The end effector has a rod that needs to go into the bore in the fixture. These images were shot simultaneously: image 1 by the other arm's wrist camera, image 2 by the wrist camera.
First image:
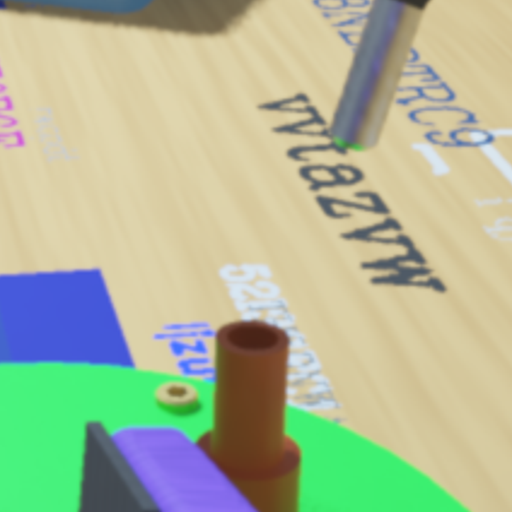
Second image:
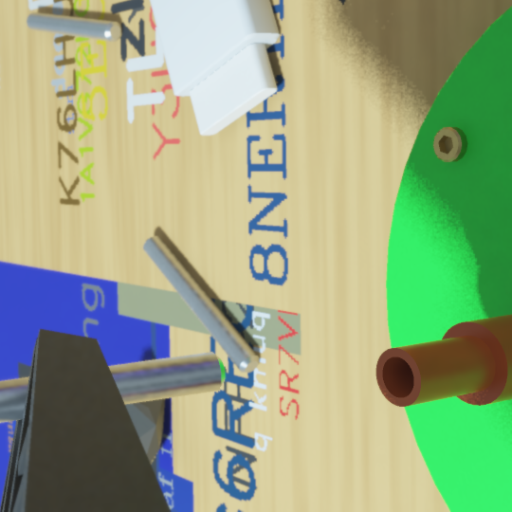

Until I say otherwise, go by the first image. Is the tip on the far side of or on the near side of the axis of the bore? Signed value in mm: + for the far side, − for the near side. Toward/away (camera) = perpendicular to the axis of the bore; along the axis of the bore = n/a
0

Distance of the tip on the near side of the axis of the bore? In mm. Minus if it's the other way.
0

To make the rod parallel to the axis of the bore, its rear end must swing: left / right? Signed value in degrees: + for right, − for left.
-15

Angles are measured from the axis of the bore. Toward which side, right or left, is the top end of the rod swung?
right

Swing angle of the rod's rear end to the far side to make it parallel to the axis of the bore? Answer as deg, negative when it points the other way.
-8

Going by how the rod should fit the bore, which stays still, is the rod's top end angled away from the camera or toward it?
The top end is angled 8 degrees away from the camera.

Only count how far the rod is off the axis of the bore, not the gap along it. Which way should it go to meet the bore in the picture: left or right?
Left
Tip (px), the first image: (350, 145)
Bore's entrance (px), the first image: (252, 337)
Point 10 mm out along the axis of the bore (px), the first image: (255, 257)
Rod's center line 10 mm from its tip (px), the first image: (381, 55)
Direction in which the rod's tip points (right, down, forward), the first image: [-0.23, 0.91, 0.34]
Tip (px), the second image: (220, 370)
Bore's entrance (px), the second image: (398, 377)
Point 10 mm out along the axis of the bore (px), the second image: (344, 387)
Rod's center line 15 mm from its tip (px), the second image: (113, 385)
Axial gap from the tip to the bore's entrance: 24 mm
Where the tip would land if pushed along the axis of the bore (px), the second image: (351, 348)
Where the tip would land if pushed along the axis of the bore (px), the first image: (337, 344)
